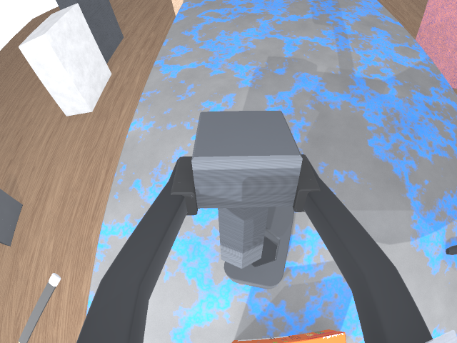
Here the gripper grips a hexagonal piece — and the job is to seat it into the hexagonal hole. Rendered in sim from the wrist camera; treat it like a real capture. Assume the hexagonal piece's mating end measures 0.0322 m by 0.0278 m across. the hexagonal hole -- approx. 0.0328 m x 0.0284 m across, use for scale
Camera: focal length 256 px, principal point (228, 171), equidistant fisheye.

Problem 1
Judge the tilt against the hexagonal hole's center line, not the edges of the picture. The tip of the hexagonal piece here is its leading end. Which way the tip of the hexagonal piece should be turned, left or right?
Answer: It should be turned to the right.

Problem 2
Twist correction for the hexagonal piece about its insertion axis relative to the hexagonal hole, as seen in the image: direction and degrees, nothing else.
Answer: clockwise 17°

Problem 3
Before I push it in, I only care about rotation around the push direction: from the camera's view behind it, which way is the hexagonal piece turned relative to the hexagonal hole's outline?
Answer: Counterclockwise

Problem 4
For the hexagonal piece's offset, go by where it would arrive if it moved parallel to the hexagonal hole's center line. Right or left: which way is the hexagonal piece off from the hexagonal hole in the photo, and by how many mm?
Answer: Left, 13.9 mm

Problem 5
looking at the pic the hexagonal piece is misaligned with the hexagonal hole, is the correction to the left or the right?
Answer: to the right

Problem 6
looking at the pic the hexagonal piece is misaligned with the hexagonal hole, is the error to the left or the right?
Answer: to the left

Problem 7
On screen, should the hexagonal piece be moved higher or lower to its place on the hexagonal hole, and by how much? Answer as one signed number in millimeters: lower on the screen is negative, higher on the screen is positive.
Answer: +6.7 mm

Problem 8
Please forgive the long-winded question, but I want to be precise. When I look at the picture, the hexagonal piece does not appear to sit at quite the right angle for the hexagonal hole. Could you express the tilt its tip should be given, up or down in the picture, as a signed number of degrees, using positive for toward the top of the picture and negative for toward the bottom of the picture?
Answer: +20°
